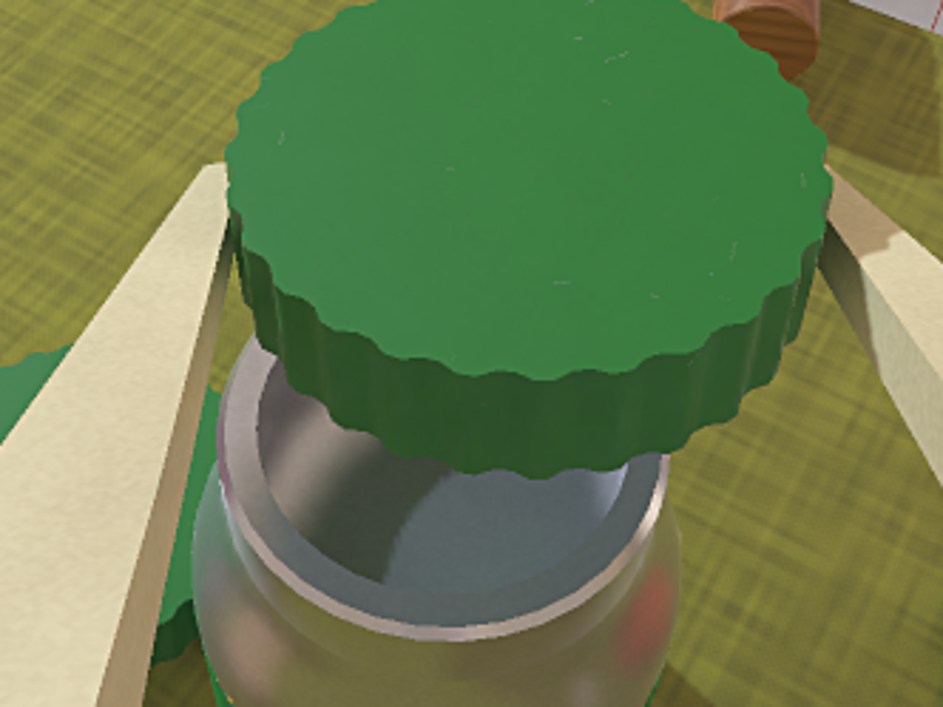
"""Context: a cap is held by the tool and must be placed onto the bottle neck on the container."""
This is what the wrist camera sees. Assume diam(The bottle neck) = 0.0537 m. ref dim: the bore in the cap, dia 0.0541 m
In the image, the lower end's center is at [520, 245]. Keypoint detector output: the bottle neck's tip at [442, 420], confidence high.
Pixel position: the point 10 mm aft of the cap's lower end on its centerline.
[522, 176]
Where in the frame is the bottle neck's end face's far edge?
[459, 251]
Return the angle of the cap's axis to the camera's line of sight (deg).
44
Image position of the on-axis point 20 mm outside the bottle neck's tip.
[448, 320]
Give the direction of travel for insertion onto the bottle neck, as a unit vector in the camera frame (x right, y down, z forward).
[0.00, 0.65, 0.76]
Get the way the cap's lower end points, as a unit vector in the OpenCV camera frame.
[0.04, 0.71, 0.70]
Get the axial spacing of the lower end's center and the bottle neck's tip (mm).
27.2
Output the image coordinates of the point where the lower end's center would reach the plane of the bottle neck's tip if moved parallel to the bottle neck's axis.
[504, 388]
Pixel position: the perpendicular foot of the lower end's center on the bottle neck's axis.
[450, 280]
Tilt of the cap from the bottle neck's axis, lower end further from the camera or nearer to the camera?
nearer
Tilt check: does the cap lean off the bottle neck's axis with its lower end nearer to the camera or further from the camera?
nearer
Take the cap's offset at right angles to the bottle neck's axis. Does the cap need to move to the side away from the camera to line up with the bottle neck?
No
